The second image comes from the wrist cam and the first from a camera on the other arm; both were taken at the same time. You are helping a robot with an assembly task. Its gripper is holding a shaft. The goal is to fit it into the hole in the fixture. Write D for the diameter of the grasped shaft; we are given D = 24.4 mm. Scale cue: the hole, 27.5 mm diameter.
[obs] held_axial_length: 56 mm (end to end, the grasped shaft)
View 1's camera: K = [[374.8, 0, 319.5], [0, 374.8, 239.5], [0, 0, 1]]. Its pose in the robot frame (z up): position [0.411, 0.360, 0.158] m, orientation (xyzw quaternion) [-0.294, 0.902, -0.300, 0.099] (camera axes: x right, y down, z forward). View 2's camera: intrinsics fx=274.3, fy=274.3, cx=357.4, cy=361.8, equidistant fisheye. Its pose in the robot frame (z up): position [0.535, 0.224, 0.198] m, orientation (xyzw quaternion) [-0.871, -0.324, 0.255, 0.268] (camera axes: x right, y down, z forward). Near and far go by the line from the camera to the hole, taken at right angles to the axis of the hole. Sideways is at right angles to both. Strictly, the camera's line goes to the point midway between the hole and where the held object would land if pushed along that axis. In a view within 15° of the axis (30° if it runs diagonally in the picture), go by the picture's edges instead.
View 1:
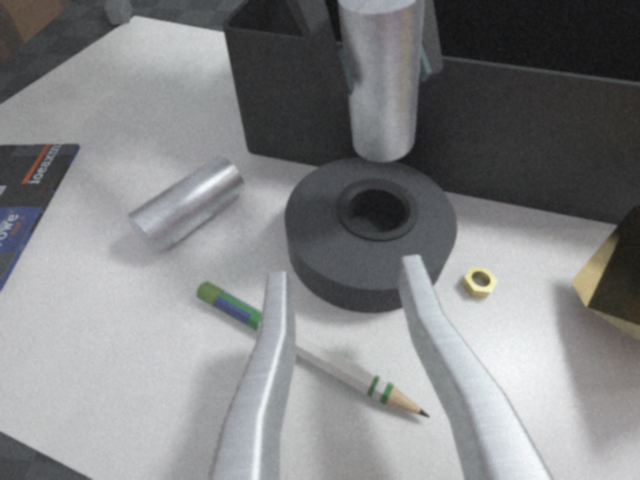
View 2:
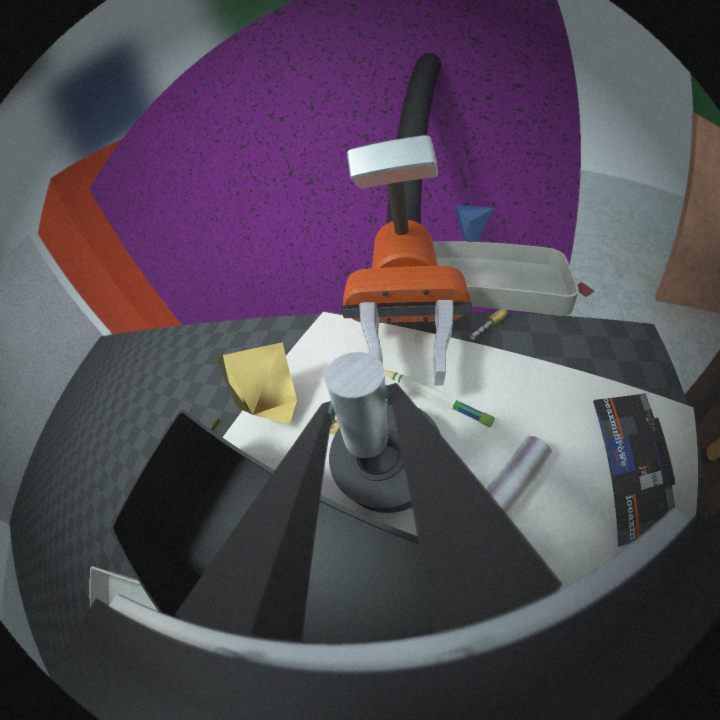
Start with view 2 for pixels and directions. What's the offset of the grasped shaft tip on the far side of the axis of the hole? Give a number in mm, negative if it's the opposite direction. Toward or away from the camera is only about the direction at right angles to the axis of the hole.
-5
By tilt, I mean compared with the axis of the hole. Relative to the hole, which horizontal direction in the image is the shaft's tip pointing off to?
Left
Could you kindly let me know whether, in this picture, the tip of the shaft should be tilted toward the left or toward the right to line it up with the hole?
The tip should be tilted toward the right.
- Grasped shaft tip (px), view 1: (383, 139)
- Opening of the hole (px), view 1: (377, 206)
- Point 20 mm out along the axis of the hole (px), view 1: (382, 176)
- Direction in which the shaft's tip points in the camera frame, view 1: [0.15, 0.53, 0.84]
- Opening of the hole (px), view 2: (378, 453)
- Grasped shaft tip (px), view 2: (366, 438)
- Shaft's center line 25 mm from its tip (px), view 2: (361, 414)
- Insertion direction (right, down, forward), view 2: [0.27, 0.63, 0.73]
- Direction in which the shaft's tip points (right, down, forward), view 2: [0.11, 0.69, 0.72]
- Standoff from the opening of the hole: 36 mm
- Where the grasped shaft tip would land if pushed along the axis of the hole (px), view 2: (379, 459)
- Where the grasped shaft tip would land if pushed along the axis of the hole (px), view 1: (373, 199)
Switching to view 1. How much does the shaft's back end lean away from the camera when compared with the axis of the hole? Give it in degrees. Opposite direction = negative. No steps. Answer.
-6
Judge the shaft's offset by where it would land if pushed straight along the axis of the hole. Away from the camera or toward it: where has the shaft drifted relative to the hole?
Away from it
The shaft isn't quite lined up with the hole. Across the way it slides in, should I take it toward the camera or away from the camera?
toward
